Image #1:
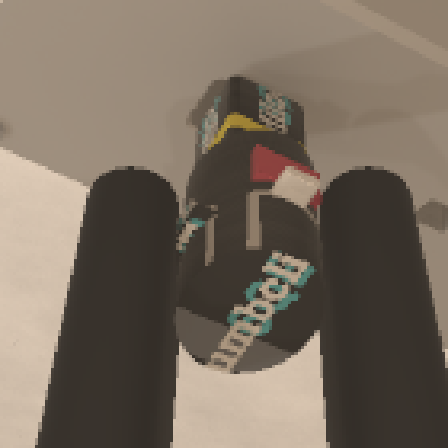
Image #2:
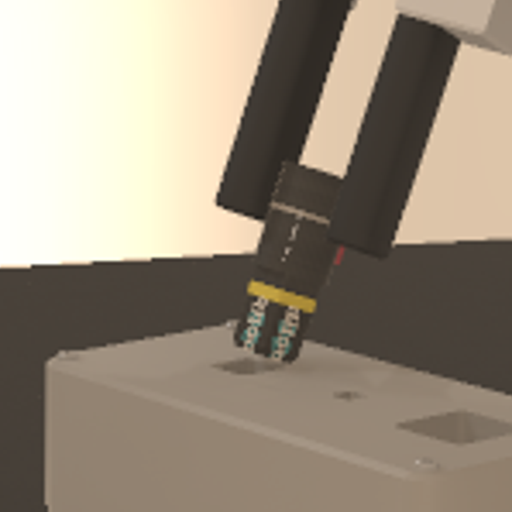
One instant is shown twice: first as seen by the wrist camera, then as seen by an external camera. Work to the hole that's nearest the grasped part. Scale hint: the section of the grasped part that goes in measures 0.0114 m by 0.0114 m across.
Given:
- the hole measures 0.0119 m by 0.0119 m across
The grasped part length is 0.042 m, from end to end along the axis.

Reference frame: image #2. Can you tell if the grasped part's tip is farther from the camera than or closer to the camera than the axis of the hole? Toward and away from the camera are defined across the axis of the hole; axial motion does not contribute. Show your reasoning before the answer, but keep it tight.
Image #2: tip at [262, 354], hole at [247, 366]
Image #1: tip at [249, 115], hole at [238, 120]
Let g be the gap along the axis, d the offset away from image #2's camera, and s the offset to the right in image #2
s ≈ 3.3 mm
In image #2 it looks 2.5 mm out along the axis: 0.97 g + 0.23 d = 2.5
In image #1 it looks -1.1 mm out along the axis: 0.76 g - 0.53 d - 0.37 s = -1.1
Solving: g = 2.0 mm, d = 2.6 mm
Final answer: Farther

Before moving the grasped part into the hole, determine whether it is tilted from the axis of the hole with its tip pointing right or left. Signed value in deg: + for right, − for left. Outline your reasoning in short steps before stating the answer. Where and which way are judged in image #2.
Tip at [262, 354]
30 mm back along its center line: [305, 224]
If it were straight, that would be at [264, 220]
The difference has a component of 41.2 px right
At about 4.58 px/mm, that's 41.2 / 4.58 = 9.0 mm
Its tail end leans asin(9.0 / 30) = 17° that way, so its tip points left
Final answer: -17

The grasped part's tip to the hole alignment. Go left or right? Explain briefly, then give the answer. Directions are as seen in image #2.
Tip at [262, 354], hole at [247, 366]
Gap along the axis ≈ 2.0 mm
Pushed straight in, it lands at [262, 363]
Its miss has a component of 15.1 px right
Scale that way ≈ 4.53 px/mm
Offset = 15.1 / 4.53 = 3.3 mm
Final answer: Left

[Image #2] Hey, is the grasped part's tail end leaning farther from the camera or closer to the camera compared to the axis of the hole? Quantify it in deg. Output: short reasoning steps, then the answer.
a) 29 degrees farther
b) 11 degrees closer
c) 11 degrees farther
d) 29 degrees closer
If it were straight, the grasped part would be seen about 77° from end-on
It's seen about 88° from end-on
Its tail end leans 88 - 77 = 11° farther from the camera, so its tip points closer to the camera
Final answer: c

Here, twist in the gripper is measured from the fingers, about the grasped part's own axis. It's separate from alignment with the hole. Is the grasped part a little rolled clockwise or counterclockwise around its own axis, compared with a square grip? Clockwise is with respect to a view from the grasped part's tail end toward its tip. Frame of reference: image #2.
Clockwise
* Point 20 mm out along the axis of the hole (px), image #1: [207, 231]
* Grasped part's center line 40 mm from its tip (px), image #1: [249, 302]
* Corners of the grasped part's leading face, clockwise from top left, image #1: [235, 73], [296, 103], [262, 154], [203, 126]
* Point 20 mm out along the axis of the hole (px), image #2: [248, 277]
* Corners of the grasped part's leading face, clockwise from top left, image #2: [233, 345], [264, 354], [291, 364], [260, 355]
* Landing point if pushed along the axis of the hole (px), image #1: [252, 104]
